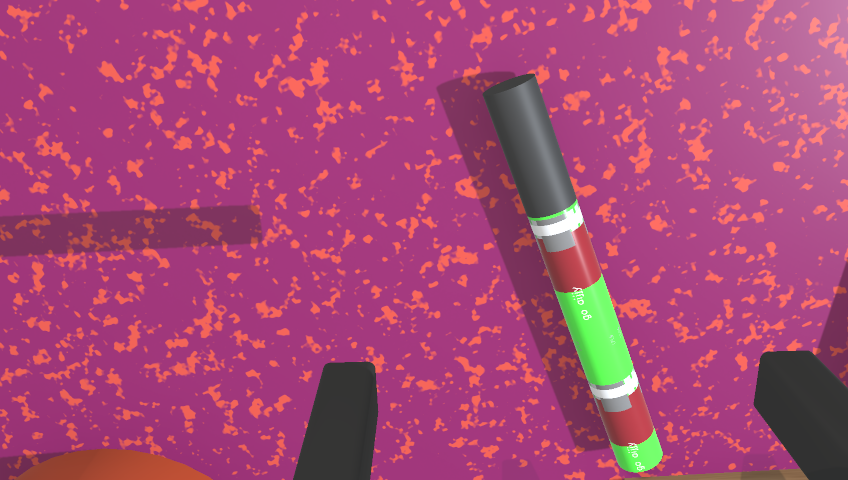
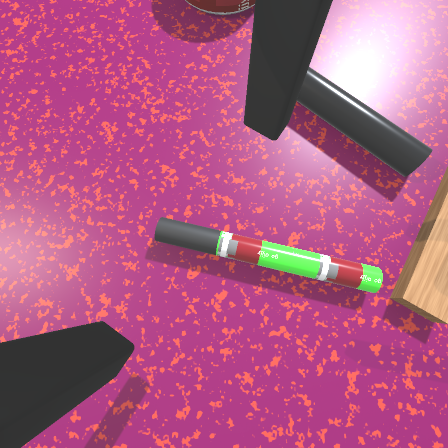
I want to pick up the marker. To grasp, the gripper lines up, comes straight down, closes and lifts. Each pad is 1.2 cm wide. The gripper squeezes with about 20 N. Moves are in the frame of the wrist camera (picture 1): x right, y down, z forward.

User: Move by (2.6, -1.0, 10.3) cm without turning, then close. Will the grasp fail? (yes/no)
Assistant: no

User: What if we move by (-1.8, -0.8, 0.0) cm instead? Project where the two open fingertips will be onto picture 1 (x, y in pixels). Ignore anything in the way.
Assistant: (282, 341) and (657, 332)

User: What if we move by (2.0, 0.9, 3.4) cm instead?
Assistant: (472, 394) and (773, 387)
